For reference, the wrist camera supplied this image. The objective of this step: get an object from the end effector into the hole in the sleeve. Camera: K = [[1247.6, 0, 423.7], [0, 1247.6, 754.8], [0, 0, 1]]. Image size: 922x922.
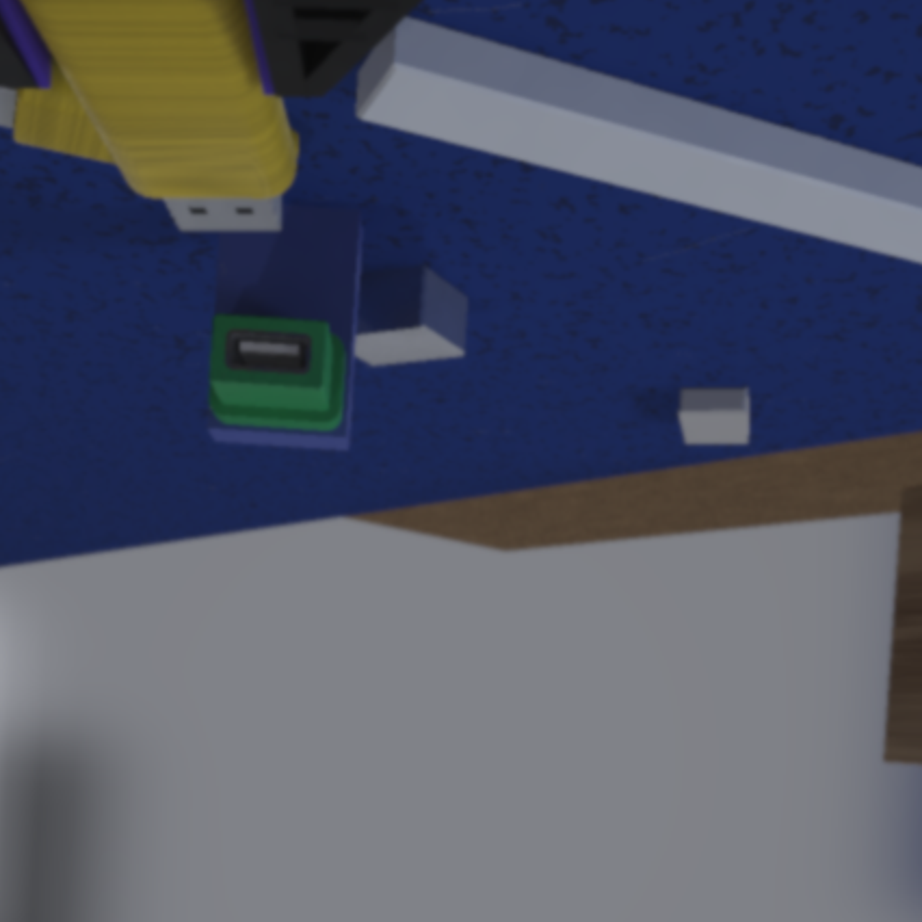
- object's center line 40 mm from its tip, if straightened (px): (165, 14)

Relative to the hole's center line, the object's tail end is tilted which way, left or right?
left

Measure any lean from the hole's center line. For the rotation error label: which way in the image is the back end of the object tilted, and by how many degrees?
Left, 2°
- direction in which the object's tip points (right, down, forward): [0.02, -0.01, 1.00]
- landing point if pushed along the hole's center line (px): (281, 366)

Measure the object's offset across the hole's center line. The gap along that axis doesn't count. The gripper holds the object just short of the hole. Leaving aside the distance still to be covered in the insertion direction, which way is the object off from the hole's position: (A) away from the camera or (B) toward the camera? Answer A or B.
B
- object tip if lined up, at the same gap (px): (212, 191)
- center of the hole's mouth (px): (268, 351)
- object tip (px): (230, 212)
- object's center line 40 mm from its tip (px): (146, 13)
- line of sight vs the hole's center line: 18°
